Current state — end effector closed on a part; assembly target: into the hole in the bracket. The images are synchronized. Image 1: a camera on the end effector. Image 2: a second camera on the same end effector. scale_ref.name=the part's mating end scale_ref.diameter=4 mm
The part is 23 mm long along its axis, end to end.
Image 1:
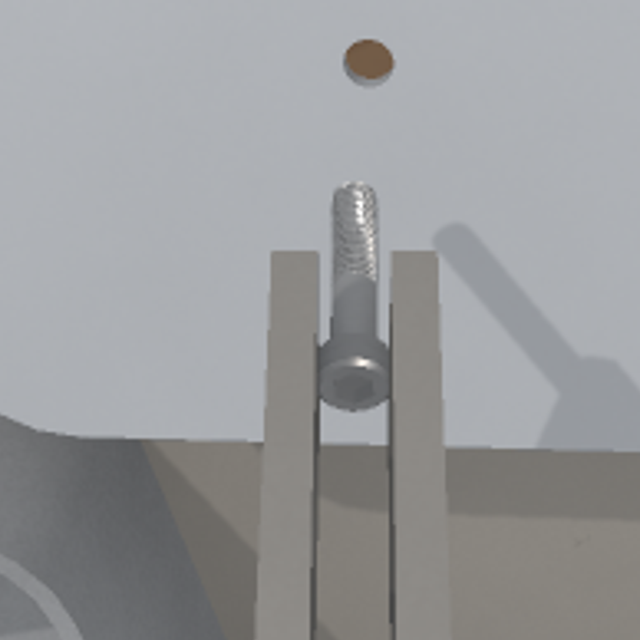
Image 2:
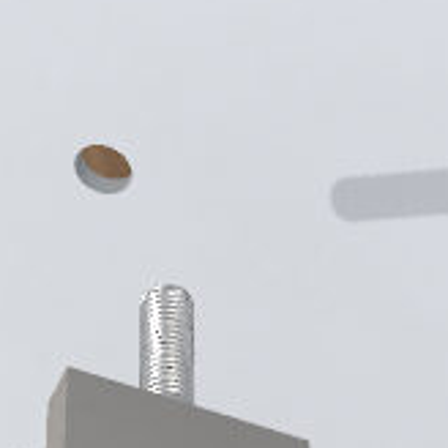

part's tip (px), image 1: (354, 197)
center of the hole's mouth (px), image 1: (368, 63)
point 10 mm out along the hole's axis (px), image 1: (356, 113)
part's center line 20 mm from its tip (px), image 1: (354, 364)
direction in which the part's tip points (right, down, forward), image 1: [0.02, -0.78, 0.62]
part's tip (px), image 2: (166, 303)
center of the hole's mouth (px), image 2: (103, 169)
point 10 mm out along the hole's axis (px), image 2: (65, 255)
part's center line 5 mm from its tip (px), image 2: (166, 350)
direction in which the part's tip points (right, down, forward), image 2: [0.02, -0.78, 0.62]
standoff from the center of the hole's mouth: 9.5 mm
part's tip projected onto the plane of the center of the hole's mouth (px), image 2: (199, 220)
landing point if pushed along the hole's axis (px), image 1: (365, 148)
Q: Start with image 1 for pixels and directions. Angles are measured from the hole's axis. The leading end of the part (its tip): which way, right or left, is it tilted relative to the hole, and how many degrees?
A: Left, 8°
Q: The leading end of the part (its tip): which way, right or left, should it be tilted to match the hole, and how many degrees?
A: Right, 8°
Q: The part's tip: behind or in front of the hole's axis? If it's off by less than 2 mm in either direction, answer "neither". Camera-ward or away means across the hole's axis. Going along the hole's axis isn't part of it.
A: behind
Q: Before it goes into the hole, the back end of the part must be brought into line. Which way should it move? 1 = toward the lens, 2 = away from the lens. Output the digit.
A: 1
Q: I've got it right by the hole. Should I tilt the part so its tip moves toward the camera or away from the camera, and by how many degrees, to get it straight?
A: Tip away from the camera, 12°
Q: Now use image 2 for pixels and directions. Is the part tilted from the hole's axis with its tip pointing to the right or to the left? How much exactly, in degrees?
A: left, 14 degrees
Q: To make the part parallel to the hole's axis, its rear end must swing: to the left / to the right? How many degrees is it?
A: left, 14 degrees
